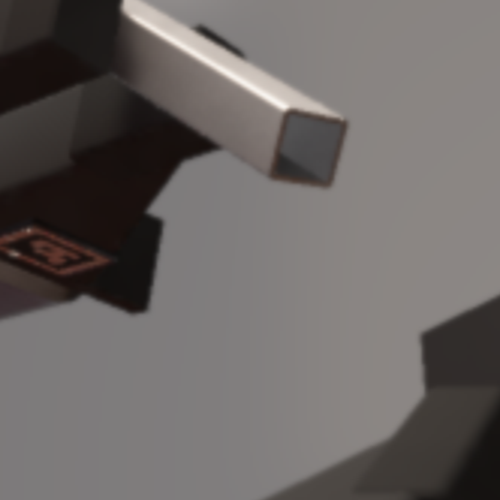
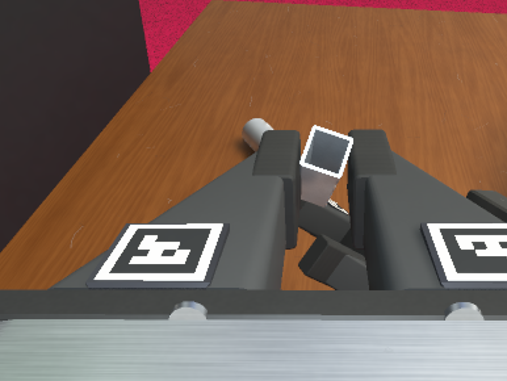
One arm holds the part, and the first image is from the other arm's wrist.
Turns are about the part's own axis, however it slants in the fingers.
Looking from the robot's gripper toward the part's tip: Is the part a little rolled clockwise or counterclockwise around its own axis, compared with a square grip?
clockwise
